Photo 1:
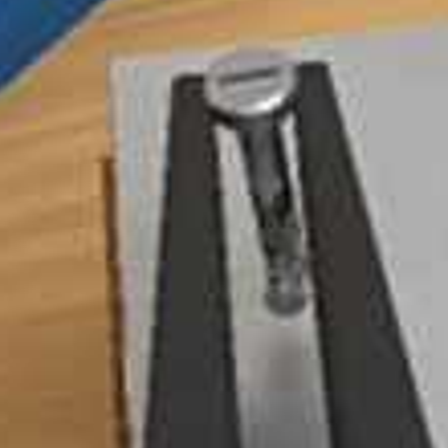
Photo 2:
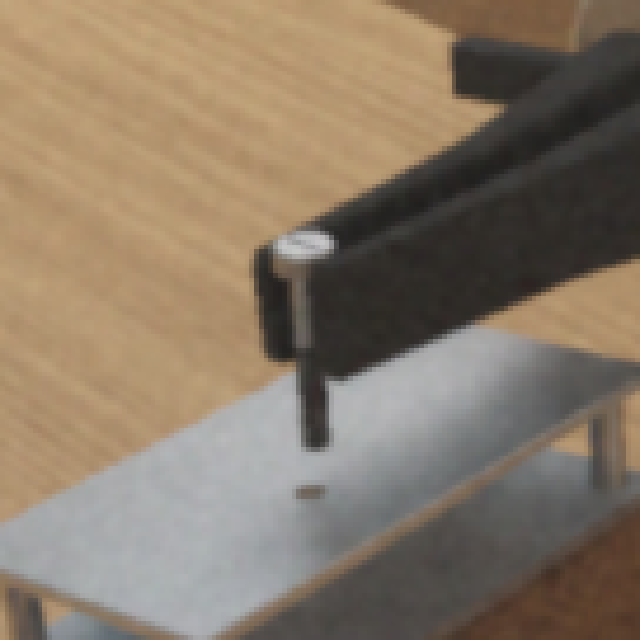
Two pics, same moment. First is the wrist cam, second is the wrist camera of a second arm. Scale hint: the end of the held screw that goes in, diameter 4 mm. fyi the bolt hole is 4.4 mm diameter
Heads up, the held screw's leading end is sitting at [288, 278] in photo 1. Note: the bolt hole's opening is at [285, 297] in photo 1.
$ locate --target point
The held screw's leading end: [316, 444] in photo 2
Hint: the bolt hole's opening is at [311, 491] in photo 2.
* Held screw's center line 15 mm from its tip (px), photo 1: [267, 172]
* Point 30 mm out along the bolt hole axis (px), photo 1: [276, 80]
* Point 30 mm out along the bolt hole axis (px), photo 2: [281, 267]
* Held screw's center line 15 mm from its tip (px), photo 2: [309, 336]
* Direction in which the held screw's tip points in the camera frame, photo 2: [0.04, 0.85, 0.53]
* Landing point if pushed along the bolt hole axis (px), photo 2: [321, 485]
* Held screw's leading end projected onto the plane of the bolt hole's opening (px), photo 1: [289, 315]
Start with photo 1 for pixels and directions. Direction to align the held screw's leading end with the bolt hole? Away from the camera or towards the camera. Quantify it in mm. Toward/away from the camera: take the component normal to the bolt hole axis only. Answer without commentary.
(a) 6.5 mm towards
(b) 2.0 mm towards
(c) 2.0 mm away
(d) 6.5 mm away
c
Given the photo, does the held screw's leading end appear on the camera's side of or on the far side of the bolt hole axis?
Camera's side
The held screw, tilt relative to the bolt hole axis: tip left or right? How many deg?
5 degrees right
